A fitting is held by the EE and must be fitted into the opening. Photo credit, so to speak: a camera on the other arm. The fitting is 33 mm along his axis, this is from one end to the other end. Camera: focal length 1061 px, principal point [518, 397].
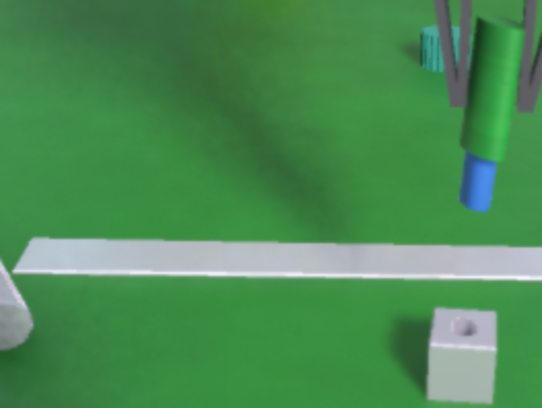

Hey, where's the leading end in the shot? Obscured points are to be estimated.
[473, 204]

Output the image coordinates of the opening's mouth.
[464, 327]

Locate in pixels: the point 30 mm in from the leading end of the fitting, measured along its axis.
[498, 40]

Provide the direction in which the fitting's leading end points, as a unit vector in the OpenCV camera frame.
[-0.16, 0.87, 0.47]

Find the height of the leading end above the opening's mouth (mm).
29.2 mm

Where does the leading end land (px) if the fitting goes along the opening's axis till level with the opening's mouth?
[465, 339]

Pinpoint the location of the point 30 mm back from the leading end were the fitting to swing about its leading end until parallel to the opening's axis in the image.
[484, 41]

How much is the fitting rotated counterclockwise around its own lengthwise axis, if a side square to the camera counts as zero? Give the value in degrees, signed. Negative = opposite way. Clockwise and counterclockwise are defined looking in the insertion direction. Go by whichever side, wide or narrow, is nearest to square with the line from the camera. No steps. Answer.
30

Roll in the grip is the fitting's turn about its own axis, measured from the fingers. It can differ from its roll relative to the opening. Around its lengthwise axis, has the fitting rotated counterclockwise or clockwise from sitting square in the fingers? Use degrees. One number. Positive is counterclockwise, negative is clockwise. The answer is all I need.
28

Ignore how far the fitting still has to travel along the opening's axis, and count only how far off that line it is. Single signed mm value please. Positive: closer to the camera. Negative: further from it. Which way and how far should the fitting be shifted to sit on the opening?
-5.2

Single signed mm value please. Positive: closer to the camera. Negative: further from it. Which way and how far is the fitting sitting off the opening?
5.2

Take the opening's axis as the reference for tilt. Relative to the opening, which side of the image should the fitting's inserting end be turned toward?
Right

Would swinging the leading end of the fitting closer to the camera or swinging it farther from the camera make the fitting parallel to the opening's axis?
Farther

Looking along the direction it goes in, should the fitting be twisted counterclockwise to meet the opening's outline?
No.

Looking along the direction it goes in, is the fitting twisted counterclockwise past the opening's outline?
Yes.

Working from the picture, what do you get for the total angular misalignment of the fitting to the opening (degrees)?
6°
